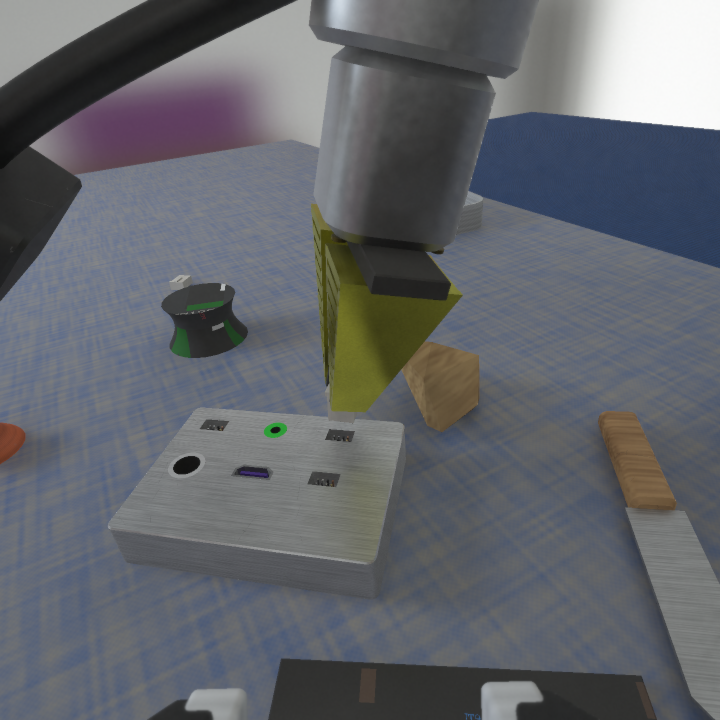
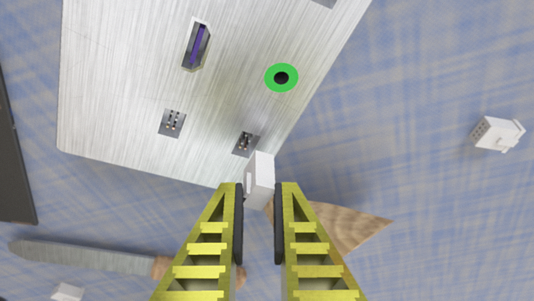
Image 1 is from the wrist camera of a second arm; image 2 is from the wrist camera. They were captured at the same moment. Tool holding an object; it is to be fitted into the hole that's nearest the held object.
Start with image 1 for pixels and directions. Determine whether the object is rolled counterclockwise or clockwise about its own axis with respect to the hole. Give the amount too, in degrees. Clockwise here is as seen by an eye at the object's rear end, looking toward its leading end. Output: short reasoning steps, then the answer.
Across its leading end, its midline runs from [330, 415] to [355, 419]
Matched to the hole, that would run from [330, 416] to [355, 419]
So it's rolled about 0°
Final answer: 0°
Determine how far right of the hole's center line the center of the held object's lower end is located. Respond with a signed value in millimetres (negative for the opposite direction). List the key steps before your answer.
Leading end at [342, 417], hole at [340, 435]
Gap along the axis ≈ 5.9 mm
Pushed straight in, it lands at [344, 428]
Its miss has a component of 4.8 px right
Scale that way ≈ 2.32 px/mm
Offset = 4.8 / 2.32 = 2.1 mm
Final answer: 2.1
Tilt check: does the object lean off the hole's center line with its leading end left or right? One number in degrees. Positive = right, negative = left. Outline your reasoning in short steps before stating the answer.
Leading end at [342, 417]
10 mm back along its center line: [342, 398]
If it were straight, that would be at [340, 398]
The difference has a component of 1.5 px right
At about 2.39 px/mm, that's 1.5 / 2.39 = 0.6 mm
Its rear end leans asin(0.6 / 10) = 3° that way, so its leading end points left
Final answer: -3
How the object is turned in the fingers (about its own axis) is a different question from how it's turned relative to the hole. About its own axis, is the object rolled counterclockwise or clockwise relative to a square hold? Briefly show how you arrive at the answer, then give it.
Across its leading end, its midline runs from [330, 415] to [355, 419]
Square in the fingers, that would run from [330, 419] to [355, 415]
So it's rolled about 23° clockwise
Final answer: Clockwise
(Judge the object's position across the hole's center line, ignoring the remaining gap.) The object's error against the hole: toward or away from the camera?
Away
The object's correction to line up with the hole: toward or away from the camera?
Toward
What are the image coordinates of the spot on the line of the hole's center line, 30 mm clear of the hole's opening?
[332, 377]
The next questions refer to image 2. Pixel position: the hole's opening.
[245, 145]
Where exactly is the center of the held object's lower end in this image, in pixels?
[258, 162]
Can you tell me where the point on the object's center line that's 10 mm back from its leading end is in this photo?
[258, 185]
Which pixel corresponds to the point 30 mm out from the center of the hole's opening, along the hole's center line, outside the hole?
[245, 216]
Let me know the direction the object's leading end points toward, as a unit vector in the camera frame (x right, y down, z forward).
[-0.02, -0.74, 0.68]
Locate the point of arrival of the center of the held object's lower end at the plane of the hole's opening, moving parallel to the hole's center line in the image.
[258, 150]
